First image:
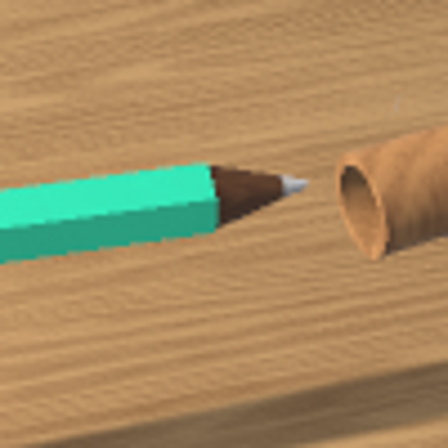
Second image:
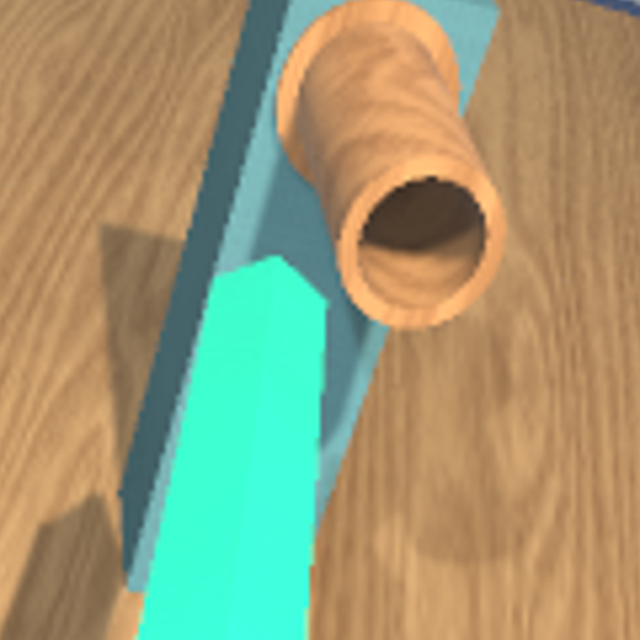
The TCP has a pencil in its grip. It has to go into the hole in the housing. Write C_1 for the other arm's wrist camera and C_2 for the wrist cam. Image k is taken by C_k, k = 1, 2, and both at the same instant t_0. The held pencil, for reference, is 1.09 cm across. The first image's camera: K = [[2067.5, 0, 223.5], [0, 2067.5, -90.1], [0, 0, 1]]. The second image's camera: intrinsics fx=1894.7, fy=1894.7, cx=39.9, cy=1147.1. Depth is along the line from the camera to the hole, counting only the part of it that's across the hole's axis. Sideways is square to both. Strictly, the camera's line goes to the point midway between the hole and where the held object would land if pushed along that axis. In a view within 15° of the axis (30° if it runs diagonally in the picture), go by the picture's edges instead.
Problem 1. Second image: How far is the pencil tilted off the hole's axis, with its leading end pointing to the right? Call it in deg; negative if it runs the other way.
5

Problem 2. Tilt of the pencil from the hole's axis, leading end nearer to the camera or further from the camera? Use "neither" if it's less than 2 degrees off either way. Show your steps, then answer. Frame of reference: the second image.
Leading end at (270, 271)
50 mm back along its center line: (239, 491)
If it were straight, that would be at (335, 557)
The difference has a component of 91.7 px nearer to the camera
At about 13.14 px/mm, that's 91.7 / 13.14 = 7.0 mm
Its tail end leans asin(7.0 / 50) = 8° that way, so its leading end points further from the camera
Answer: further

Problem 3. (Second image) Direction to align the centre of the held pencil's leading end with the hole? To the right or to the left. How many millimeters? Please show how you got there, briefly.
Leading end at (270, 271), hole at (421, 245)
Gap along the axis ≈ 1.6 mm
Pushed straight in, it lands at (268, 263)
Its miss has a component of 153.3 px to the left
Scale that way ≈ 11.85 px/mm
Offset = 153.3 / 11.85 = 12.9 mm
Answer: 12.9 mm right

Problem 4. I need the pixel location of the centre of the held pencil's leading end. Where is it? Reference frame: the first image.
(306, 183)

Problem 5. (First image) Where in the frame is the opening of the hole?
(360, 206)

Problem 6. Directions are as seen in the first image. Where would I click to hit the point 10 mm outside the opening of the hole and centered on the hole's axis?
(293, 226)

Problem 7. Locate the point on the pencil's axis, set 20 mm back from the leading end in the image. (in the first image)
(167, 203)

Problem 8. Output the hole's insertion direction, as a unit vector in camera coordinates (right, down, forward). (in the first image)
[0.91, -0.22, 0.36]

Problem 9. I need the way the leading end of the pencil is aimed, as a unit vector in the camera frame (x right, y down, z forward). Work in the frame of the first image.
[0.96, -0.10, 0.26]

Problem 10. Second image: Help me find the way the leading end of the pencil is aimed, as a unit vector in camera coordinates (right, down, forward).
[0.13, -0.65, 0.75]

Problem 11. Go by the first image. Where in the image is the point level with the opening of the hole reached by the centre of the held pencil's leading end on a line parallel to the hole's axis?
(316, 180)

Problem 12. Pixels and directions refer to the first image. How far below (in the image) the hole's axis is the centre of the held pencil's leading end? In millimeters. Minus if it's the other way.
-5.0

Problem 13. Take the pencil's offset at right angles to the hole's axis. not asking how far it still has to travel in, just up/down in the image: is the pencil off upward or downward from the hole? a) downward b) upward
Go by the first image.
b
